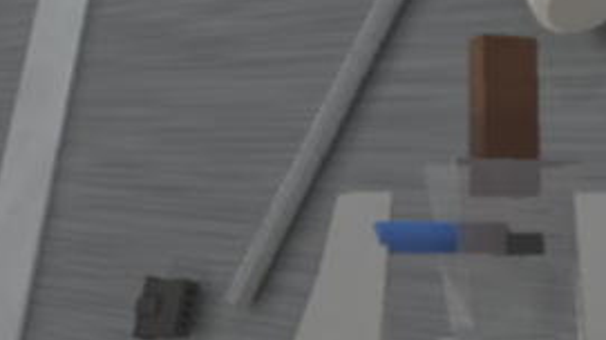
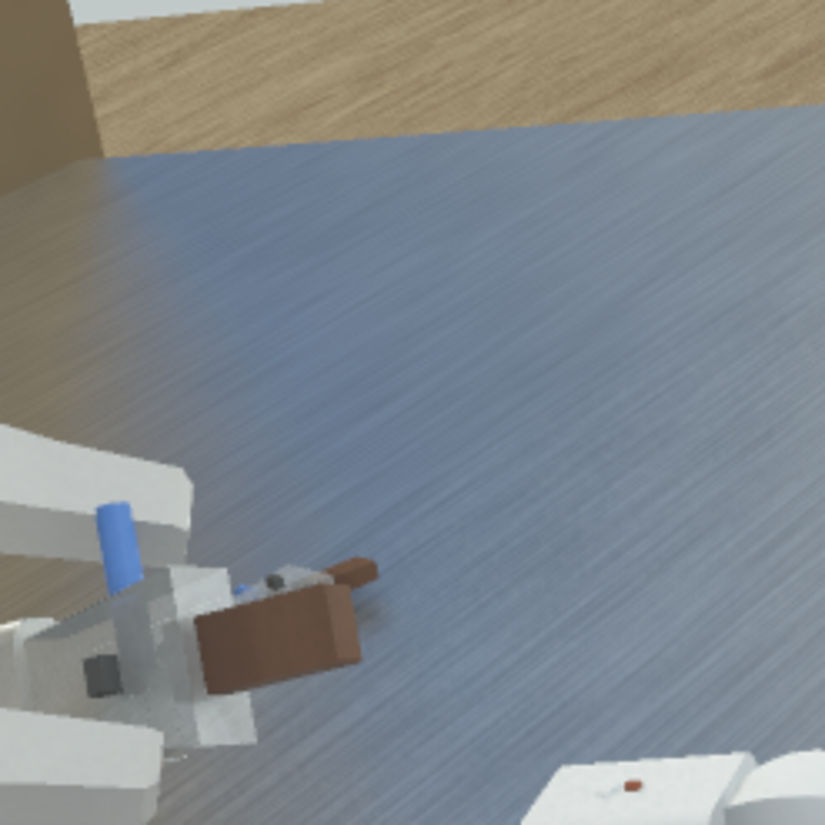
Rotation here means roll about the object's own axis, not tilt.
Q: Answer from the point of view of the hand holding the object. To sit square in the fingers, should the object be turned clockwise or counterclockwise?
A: counterclockwise

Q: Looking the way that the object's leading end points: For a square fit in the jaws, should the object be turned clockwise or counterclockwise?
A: counterclockwise
